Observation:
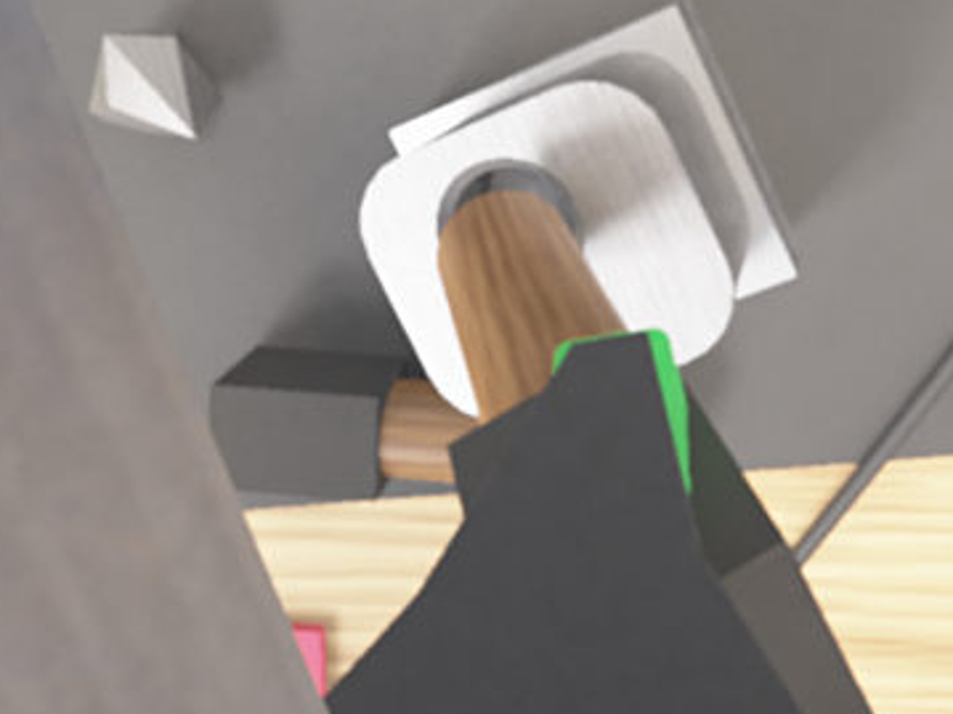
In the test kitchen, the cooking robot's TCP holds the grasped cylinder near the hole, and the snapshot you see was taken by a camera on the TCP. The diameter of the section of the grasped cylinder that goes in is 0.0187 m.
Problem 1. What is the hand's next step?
Swing the grasped cylinder's tail end 26.9° to the left and 4.6° toward the top of the picture, pivoting on its leading end. Shift the grasped cylinder 3 mm to the left. Then guide it straight in.
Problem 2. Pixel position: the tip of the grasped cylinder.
(503, 254)
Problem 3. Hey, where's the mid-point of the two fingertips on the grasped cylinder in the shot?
(660, 533)
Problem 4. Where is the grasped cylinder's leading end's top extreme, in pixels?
(502, 190)
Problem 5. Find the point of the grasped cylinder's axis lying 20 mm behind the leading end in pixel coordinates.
(531, 317)
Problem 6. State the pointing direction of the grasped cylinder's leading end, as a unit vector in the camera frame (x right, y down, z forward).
[-0.30, -0.29, 0.91]
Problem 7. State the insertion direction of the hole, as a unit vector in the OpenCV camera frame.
[0.17, -0.22, 0.96]
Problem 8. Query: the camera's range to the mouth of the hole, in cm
16.7 cm
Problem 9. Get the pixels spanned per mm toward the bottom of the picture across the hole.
6.5
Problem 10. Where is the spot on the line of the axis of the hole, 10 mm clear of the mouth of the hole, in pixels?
(487, 254)
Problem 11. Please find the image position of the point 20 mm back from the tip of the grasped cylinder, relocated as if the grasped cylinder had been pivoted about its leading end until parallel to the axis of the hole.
(453, 307)
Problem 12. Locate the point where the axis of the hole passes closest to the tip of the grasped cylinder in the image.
(485, 256)
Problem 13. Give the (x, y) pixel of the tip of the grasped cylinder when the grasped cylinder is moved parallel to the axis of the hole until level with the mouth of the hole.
(526, 230)
